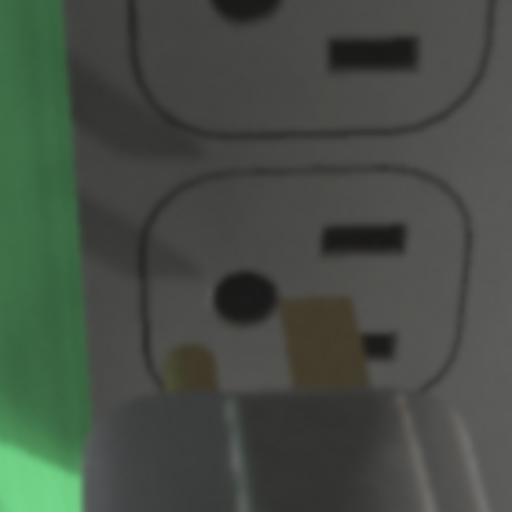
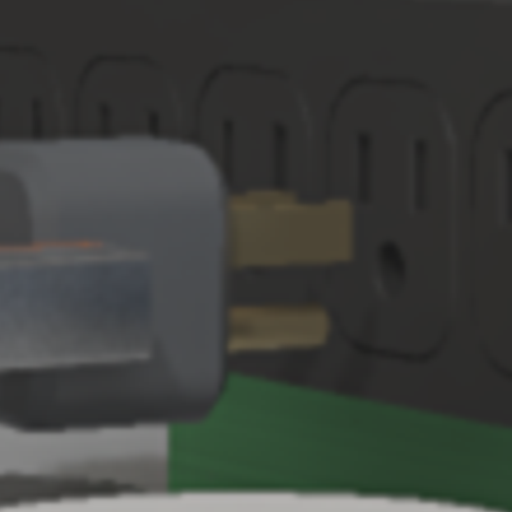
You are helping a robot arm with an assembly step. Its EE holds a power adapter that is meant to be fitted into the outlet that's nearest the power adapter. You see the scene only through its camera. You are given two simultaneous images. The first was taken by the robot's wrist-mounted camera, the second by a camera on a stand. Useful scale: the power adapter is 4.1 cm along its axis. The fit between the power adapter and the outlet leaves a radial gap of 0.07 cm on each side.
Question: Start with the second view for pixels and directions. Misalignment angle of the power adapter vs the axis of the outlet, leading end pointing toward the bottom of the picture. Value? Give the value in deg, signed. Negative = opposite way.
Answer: 0
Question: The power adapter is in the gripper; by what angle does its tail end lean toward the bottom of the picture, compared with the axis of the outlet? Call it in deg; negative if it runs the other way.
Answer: 0
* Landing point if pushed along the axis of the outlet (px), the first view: (247, 301)
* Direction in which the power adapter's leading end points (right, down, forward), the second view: [0.88, -0.08, 0.46]
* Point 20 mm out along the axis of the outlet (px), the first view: (329, 436)
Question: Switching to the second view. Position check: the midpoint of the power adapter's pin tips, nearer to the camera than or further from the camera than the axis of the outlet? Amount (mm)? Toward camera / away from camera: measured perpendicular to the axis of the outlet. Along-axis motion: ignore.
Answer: 0 mm
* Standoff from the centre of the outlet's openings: 9 mm
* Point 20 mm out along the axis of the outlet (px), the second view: (233, 227)
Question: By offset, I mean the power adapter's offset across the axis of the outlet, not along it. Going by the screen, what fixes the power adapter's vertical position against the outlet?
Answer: Bring it higher
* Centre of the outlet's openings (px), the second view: (389, 219)
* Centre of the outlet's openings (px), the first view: (305, 297)
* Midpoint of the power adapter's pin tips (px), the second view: (321, 271)
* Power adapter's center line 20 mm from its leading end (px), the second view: (163, 280)
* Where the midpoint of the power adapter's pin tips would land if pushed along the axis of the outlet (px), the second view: (390, 268)
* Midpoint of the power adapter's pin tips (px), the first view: (254, 359)
